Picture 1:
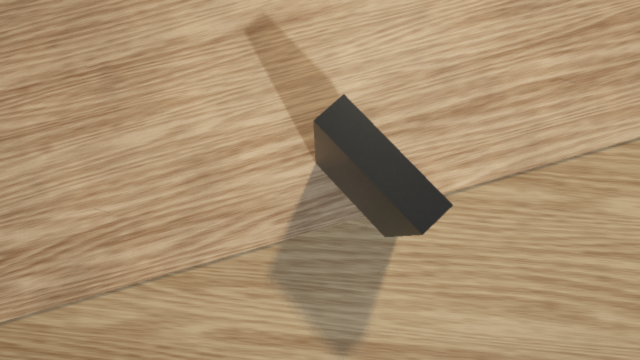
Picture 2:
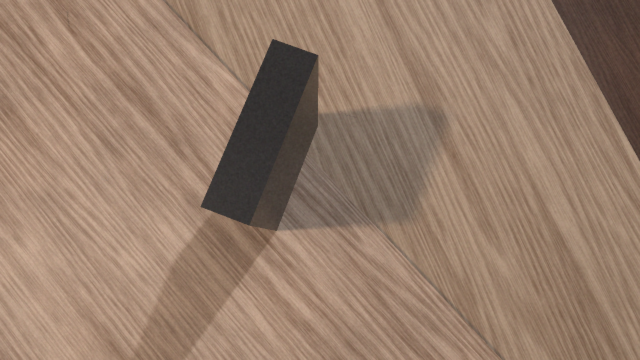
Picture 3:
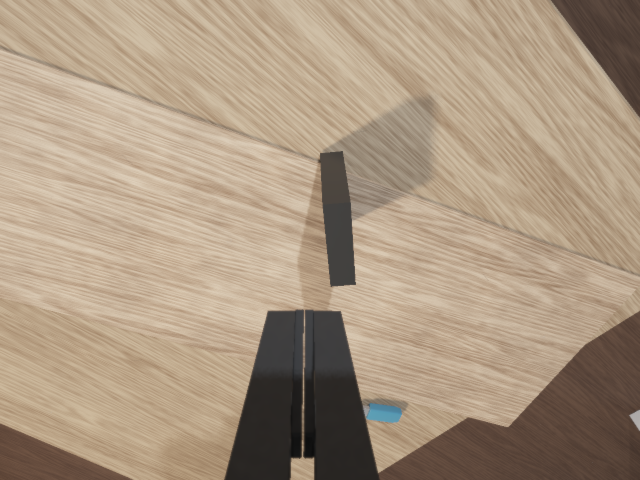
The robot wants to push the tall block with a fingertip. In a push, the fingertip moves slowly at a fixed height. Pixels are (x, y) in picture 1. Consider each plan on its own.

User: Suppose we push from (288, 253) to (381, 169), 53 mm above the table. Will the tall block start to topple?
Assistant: Yes

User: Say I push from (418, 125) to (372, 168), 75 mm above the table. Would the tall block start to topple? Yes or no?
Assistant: Yes
